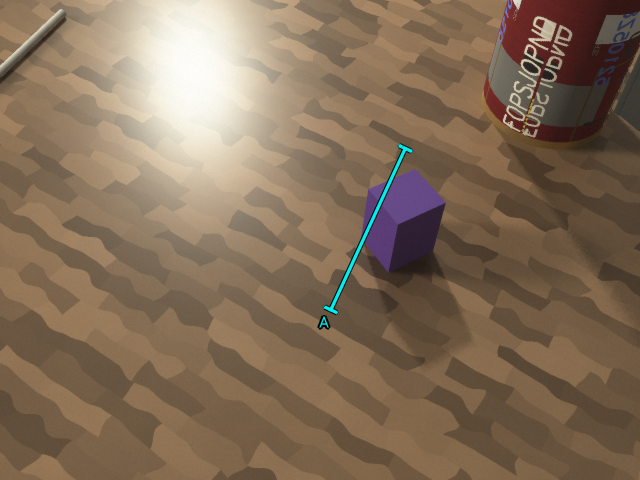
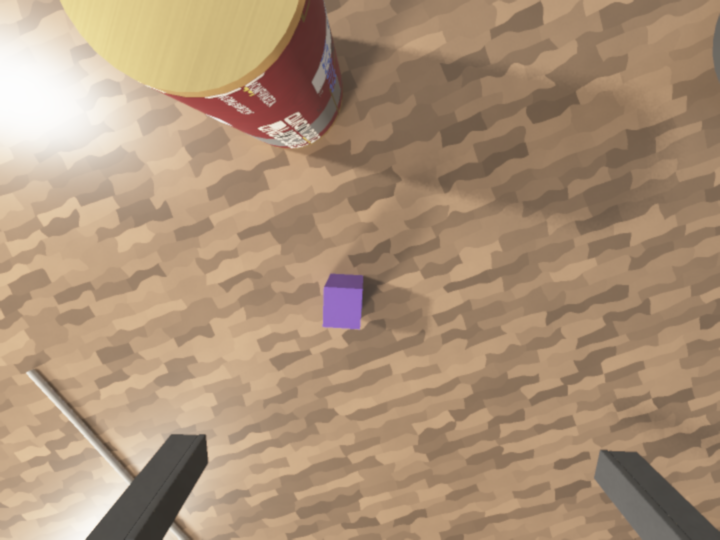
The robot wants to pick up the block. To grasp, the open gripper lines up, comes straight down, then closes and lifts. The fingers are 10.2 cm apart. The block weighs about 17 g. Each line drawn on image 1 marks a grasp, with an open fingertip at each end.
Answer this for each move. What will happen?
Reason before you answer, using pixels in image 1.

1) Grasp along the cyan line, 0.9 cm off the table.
Open fingertips: (330, 309) and (405, 148)
Way in: clear.
The fingers overlap it by 2.4 cm from their tips.
They meet a corner or a slope.
That's too steep for friction to hold.
Answer: It slips out as the fingers close.
